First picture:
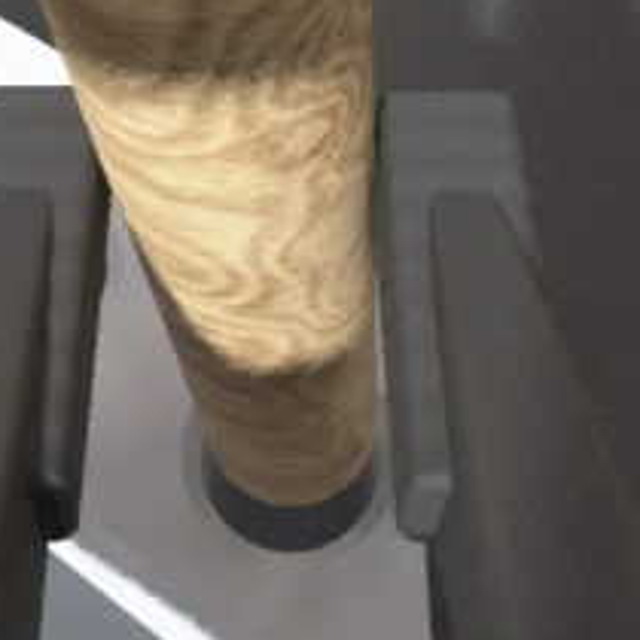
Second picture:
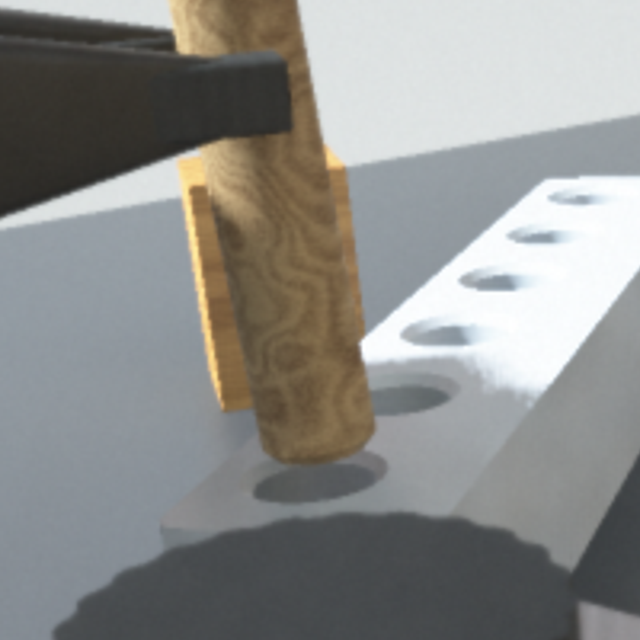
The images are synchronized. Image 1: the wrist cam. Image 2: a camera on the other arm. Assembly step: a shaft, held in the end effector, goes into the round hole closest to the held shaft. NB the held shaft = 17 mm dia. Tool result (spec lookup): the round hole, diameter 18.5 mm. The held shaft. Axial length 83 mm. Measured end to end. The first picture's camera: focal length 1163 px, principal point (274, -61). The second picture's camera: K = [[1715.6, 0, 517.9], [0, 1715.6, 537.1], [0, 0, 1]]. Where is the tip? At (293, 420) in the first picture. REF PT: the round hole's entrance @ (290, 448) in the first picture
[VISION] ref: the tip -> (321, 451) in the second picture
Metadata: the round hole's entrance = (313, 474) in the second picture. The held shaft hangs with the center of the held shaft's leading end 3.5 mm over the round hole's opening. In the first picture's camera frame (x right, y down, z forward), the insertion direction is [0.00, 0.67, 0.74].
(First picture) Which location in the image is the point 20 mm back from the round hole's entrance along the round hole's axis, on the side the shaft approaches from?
(291, 370)
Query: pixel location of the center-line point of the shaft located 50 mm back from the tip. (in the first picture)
(248, 186)
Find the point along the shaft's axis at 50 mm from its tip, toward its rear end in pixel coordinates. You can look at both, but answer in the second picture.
(254, 107)
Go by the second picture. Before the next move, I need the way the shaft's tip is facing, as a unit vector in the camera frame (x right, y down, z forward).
[0.15, 0.93, 0.35]
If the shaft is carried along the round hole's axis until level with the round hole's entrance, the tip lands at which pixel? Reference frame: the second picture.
(324, 473)
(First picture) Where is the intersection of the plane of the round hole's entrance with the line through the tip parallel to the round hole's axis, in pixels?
(293, 432)
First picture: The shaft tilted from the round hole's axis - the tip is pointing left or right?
Right
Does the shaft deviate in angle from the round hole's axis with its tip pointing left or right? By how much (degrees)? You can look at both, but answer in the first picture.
Right, 4°
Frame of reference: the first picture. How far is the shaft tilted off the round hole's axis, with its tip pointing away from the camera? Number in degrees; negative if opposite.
3
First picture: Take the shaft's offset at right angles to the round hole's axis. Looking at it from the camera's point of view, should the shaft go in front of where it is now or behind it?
front
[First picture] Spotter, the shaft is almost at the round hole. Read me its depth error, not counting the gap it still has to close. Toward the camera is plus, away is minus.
-1.6 mm
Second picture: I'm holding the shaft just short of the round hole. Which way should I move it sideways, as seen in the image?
Left.
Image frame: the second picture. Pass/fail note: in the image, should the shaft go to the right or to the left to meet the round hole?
To the left
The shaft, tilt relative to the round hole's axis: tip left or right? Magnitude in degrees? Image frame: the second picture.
Right, 3°
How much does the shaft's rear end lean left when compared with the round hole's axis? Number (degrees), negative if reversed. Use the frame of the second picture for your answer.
3
